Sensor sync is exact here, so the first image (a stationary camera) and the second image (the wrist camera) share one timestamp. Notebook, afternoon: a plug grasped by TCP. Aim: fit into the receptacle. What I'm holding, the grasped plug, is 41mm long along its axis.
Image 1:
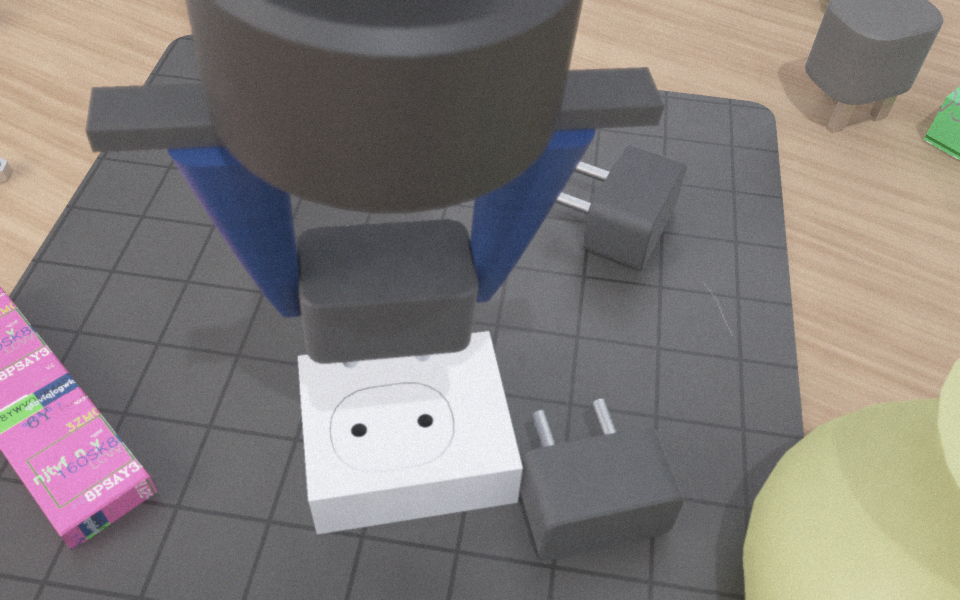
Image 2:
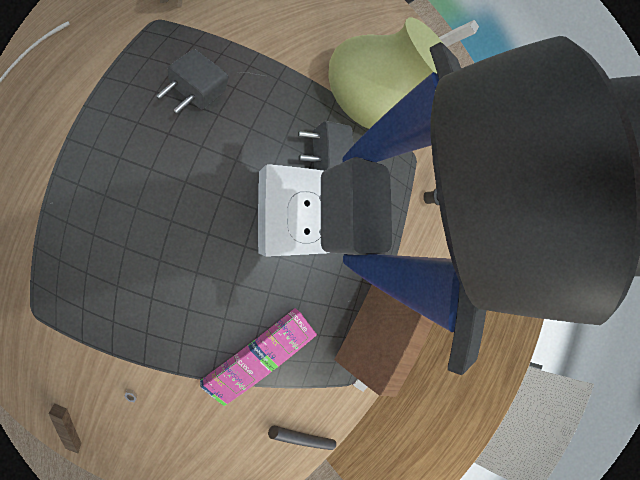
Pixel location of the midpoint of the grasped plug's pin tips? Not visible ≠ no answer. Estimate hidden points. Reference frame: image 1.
[386, 359]
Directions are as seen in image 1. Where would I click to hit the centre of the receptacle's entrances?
[392, 425]
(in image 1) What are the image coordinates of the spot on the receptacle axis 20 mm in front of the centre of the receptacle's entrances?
[389, 386]
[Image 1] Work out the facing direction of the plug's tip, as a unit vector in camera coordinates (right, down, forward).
[-0.08, 0.60, 0.79]
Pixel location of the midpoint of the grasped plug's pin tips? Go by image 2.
[321, 214]
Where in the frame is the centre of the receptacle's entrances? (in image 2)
[307, 217]
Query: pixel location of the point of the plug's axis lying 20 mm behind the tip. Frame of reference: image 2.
[343, 211]
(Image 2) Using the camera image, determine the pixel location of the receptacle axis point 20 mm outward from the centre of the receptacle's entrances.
[321, 215]
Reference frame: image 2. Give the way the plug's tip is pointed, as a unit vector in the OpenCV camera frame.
[-0.52, 0.00, 0.86]
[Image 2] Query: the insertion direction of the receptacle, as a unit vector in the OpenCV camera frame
[-0.48, -0.05, 0.88]
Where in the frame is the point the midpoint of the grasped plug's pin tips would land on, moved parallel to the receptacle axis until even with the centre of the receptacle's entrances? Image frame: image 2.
[302, 217]
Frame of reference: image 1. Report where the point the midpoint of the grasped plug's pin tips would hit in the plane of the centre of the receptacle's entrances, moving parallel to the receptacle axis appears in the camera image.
[391, 414]
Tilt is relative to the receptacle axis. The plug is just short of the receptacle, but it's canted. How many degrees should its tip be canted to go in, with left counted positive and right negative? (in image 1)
-3°
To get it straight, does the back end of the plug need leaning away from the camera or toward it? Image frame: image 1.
Away from the camera
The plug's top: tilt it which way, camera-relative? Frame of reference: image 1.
Away from the camera.
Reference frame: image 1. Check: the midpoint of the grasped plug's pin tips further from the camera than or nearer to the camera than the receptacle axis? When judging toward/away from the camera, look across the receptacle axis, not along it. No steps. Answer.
further
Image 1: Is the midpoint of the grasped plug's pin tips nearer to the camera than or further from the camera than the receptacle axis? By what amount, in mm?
3.8 mm further
